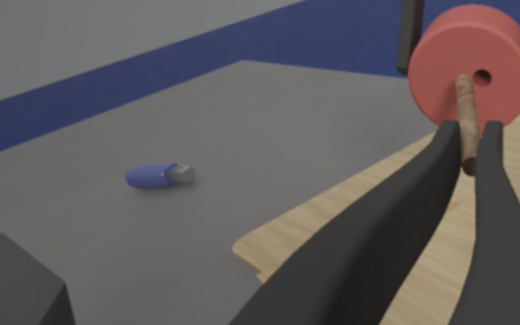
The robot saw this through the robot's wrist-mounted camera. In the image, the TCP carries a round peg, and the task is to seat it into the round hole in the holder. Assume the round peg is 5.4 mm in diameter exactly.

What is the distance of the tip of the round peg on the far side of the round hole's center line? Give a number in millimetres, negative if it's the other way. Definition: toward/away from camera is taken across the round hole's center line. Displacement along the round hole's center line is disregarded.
0

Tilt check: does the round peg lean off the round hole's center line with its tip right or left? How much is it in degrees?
Left, 8.8°

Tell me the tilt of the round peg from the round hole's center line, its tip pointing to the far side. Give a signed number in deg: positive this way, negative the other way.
3.0

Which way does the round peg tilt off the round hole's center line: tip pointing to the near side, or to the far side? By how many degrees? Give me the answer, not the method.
Far side, 3.0°

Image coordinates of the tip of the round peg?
(464, 82)

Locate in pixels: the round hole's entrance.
(482, 78)

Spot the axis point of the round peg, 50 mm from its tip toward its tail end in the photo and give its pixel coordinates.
(472, 159)

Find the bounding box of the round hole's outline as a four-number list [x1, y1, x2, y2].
[472, 69, 491, 87]

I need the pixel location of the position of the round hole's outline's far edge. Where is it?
(479, 86)

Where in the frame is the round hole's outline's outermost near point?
(484, 69)

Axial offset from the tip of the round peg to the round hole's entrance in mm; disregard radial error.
8 mm

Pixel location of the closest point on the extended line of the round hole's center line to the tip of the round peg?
(479, 87)

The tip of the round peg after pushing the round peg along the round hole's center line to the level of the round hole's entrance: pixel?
(467, 72)
